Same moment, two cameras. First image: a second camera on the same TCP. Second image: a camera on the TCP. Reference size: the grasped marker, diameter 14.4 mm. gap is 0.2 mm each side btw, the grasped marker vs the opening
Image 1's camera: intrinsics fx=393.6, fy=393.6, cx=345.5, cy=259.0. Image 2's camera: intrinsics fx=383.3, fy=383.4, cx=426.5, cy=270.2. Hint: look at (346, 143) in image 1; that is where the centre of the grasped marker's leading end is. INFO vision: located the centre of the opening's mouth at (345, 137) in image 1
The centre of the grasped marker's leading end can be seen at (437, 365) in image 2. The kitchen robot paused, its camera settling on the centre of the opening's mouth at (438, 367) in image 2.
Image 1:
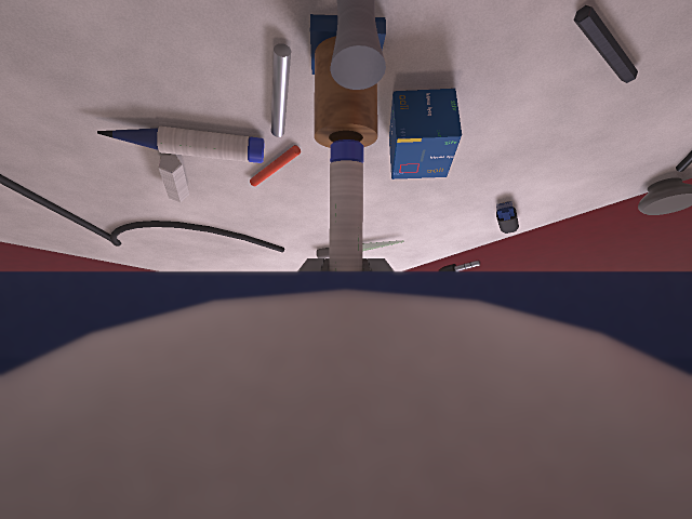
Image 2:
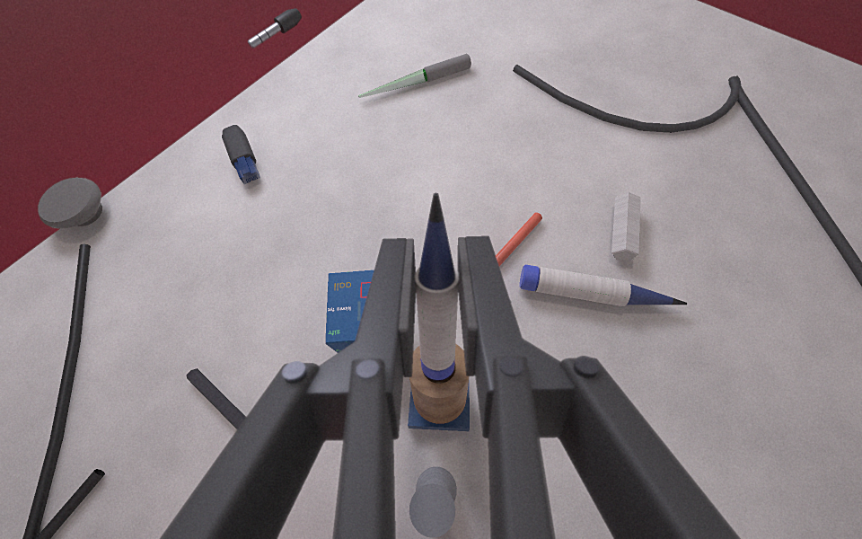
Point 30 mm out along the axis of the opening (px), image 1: (345, 206)
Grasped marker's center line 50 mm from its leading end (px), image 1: (345, 260)
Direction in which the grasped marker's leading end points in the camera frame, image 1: [0.01, -1.00, -0.02]
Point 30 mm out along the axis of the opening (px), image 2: (438, 334)
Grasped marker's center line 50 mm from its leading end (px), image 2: (437, 289)
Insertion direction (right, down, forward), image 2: [0.03, 0.60, 0.80]
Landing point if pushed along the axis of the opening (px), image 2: (437, 368)
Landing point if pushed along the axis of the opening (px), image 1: (346, 137)
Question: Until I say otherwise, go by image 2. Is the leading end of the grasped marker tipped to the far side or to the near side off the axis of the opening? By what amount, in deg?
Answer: Near side, 7°
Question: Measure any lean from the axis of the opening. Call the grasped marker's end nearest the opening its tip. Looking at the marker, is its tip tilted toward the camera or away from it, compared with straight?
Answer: toward
